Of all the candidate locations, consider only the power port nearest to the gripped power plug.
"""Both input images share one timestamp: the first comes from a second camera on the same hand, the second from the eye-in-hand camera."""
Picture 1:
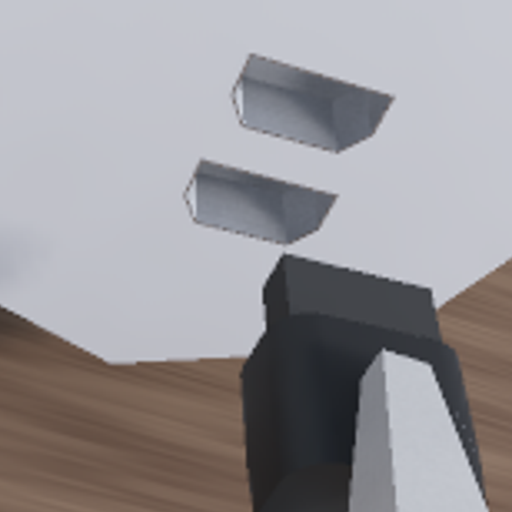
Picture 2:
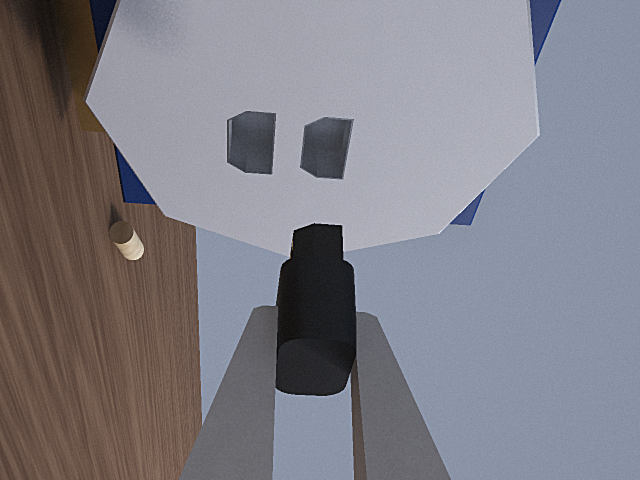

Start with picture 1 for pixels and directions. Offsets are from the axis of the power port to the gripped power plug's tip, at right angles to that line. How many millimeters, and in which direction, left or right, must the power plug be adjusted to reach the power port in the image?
2 mm, left

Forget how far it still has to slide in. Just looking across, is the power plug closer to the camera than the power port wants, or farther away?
farther away
